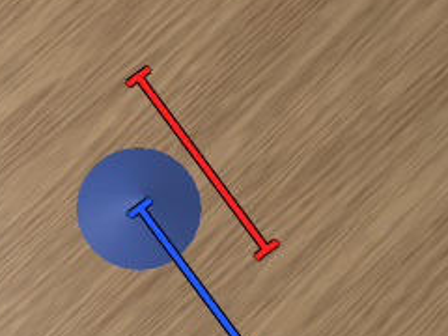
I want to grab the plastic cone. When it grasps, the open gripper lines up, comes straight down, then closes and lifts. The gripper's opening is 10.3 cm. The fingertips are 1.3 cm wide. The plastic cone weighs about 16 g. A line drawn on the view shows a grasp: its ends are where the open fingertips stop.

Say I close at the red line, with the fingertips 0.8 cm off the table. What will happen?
The fingers miss it, and close on air.
